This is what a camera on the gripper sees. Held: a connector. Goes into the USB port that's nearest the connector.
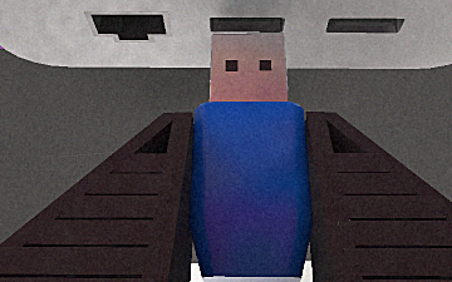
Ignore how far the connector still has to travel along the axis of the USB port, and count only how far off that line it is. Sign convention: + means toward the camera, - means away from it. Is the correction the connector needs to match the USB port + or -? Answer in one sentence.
The correction is +.

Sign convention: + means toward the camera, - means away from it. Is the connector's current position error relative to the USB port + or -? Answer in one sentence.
The error is -.

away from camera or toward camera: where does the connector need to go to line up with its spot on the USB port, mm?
toward camera, 1.0 mm
